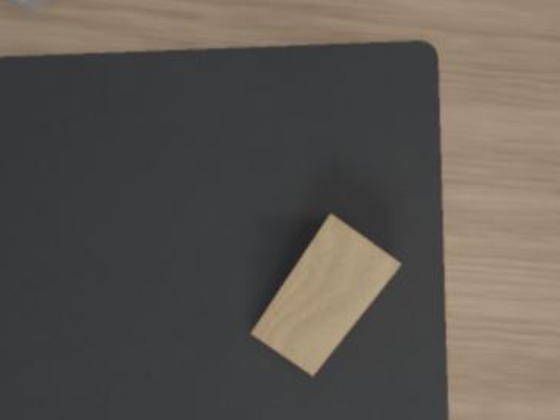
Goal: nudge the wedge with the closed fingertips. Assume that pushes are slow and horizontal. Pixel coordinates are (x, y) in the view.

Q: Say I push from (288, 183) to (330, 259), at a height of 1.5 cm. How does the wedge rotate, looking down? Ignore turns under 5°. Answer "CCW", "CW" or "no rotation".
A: CW
